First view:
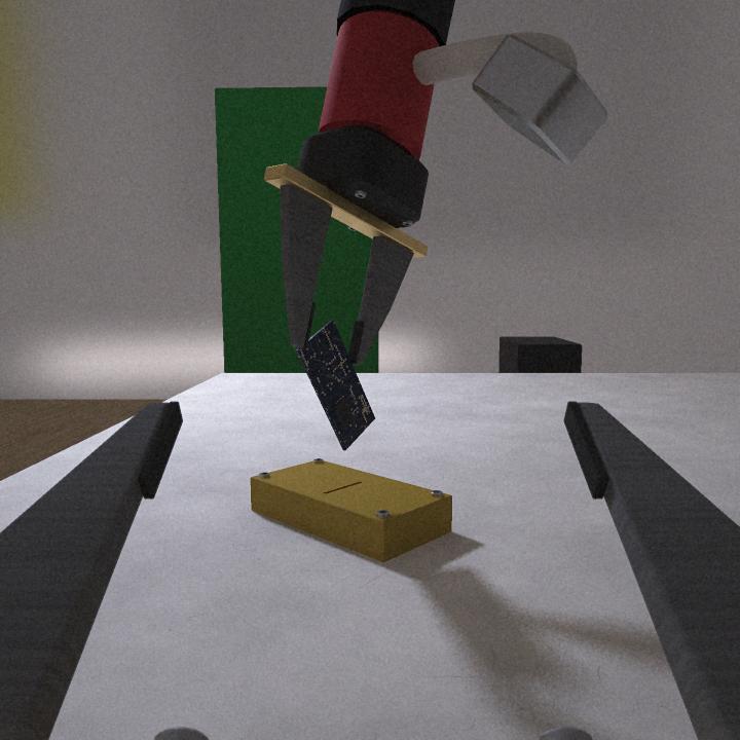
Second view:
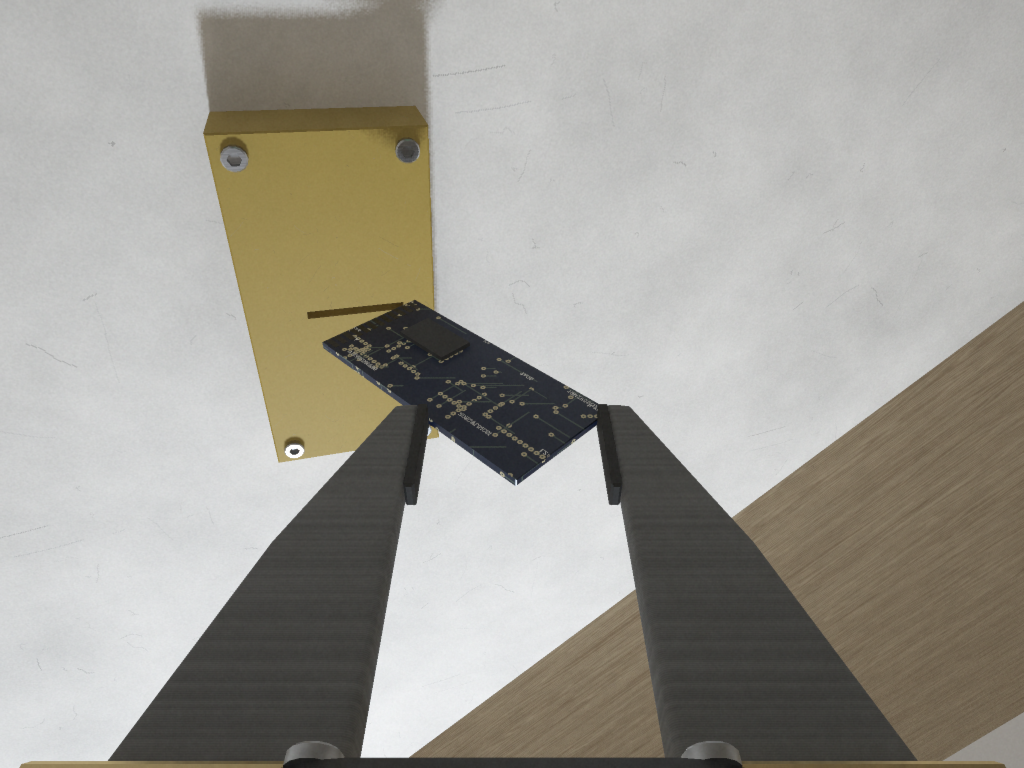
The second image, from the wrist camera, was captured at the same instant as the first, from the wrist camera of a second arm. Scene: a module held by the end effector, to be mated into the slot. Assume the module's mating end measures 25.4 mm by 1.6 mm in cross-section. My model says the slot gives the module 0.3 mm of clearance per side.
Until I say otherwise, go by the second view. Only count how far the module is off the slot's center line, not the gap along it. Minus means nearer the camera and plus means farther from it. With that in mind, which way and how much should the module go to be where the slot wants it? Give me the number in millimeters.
+13.7 mm

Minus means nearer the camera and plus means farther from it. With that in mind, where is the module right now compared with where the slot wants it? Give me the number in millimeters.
-13.7 mm

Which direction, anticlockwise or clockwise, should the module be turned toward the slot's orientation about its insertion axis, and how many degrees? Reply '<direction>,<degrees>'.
clockwise,2

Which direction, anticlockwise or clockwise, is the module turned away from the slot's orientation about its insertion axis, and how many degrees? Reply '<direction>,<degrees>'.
anticlockwise,2

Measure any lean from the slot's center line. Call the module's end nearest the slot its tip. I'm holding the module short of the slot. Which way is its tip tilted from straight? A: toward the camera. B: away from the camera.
A

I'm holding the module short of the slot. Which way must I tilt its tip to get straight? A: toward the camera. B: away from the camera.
B

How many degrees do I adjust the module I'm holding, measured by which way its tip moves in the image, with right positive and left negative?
29°

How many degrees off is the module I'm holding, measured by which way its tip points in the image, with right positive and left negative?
-29°

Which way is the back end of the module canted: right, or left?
It's canted right.

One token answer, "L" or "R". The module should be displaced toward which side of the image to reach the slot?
L

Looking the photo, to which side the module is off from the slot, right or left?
Right
